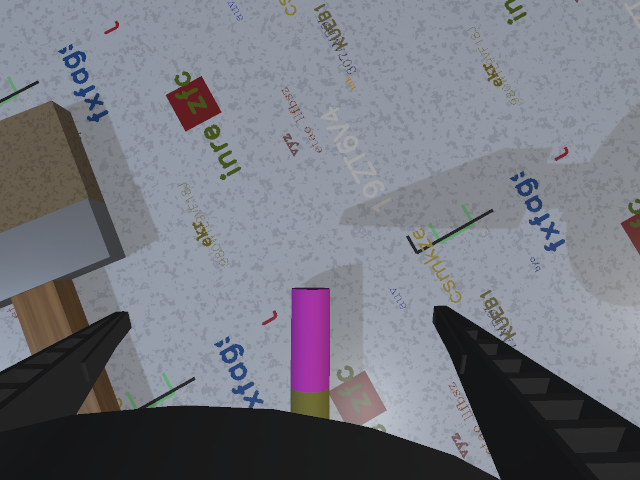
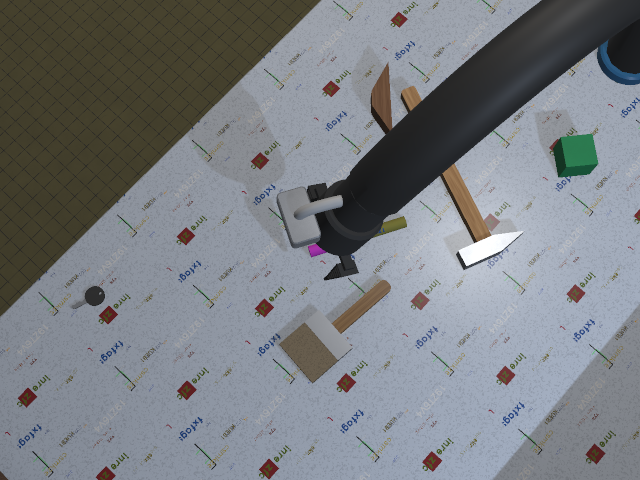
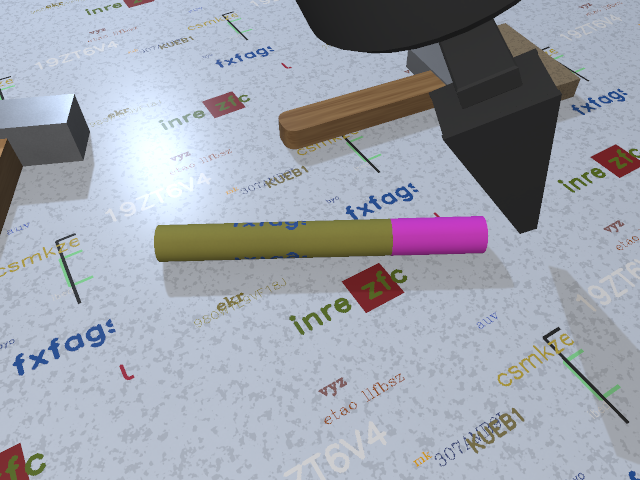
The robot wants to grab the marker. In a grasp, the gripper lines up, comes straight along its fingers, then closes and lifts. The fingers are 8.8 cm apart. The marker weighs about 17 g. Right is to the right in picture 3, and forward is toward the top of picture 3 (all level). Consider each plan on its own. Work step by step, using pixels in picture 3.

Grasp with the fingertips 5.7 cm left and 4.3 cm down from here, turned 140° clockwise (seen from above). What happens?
Open fingertips: (274, 167) and (416, 274)
Their height above the table: 1.2 cm
Way in: clear.
The fingers overlap it by 0.5 cm from their tips.
They meet a corner or a slope.
That's too steep for friction to hold.
Answer: It slips out of the fingers as they lift.

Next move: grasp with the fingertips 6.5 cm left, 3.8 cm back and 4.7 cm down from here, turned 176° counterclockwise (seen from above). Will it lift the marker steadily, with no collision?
Open fingertips: (317, 396) and (320, 211)
Their height above the table: 0.9 cm
Way in: clear.
The fingers overlap it by 0.9 cm from their tips.
Width at the pads: 1.5 cm
Once gripped, the pads press on it about 5° from head-on.
Weight: about 17 g
Center of mass: (321, 239)
The pads can hold that.
Answer: Yes.

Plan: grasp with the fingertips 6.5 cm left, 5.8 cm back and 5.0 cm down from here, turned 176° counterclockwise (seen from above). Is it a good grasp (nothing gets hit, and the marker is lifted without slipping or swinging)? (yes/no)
Open fingertips: (317, 458) and (320, 250)
Their height above the table: 0.6 cm
Way in: a finger hits the marker at (338, 228).
Answer: no

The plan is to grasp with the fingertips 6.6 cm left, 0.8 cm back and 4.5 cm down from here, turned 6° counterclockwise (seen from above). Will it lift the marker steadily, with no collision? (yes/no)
Open fingertips: (305, 165) and (335, 319)
Their height above the table: 1.0 cm
Way in: clear.
The fingers overlap it by 0.7 cm from their tips.
Width at the pads: 1.5 cm
Once gripped, the pads press on it about 15° from head-on.
Weight: about 17 g
Center of mass: (321, 239)
The pads can hold that.
Answer: yes

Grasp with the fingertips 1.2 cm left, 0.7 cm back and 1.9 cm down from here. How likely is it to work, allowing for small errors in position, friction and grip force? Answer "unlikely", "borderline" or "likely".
Open fingertips: (434, 117) and (481, 275)
Their height above the table: 3.7 cm
Way in: clear.
Between the pads: nothing. They close 2.2 cm short of it.
Answer: unlikely
